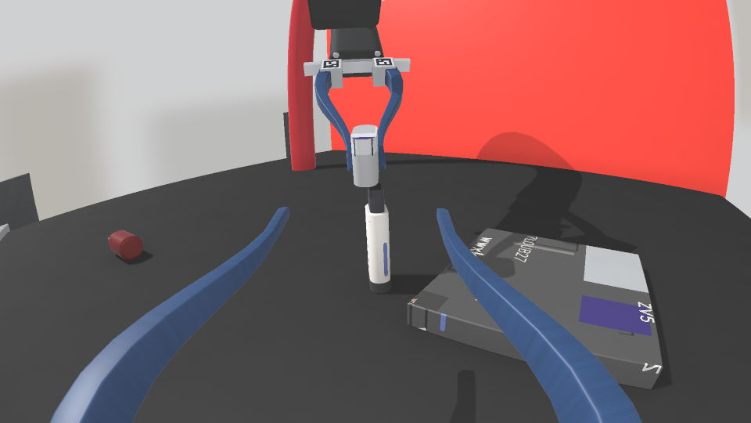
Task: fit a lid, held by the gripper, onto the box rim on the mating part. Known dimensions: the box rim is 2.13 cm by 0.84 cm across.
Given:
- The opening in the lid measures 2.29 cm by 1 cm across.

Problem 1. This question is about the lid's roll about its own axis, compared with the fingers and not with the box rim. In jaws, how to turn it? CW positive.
-7.2°
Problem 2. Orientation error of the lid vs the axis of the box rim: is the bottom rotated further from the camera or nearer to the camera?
further
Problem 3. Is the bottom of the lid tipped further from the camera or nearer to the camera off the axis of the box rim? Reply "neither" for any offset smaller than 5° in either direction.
further
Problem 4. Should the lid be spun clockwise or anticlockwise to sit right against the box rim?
anticlockwise
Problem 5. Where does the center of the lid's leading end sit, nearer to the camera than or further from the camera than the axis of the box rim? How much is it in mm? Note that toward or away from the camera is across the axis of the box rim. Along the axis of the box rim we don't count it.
Unclear from this view: somewhere between 3.0 mm nearer and 9.0 mm further. A closer look or another angle would help.
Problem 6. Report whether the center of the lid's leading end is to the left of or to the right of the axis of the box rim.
left
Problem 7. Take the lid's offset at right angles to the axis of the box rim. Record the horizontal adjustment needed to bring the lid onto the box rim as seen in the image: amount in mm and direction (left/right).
4.8 mm right
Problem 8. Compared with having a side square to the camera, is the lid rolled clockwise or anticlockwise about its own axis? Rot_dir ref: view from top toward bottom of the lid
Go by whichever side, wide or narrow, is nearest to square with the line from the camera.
clockwise
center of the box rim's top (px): [375, 186]
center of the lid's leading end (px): [366, 177]
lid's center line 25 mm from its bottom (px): [364, 136]
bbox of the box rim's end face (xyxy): [367, 182, 383, 190]
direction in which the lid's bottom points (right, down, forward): [0.02, 0.84, 0.54]
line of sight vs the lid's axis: 64.3°
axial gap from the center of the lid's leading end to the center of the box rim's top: 5.0 mm
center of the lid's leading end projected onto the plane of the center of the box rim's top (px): [367, 185]
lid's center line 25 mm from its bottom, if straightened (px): [364, 134]
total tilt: 14.8°
